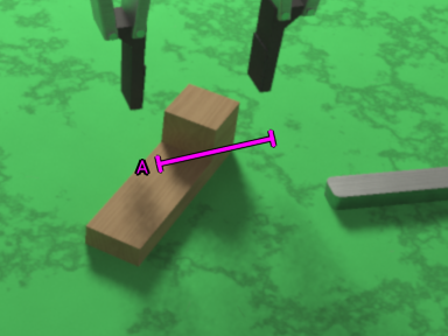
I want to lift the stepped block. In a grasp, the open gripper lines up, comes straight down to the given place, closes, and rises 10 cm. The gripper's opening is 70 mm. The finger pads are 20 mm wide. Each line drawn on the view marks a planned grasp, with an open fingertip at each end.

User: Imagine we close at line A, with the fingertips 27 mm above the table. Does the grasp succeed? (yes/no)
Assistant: no
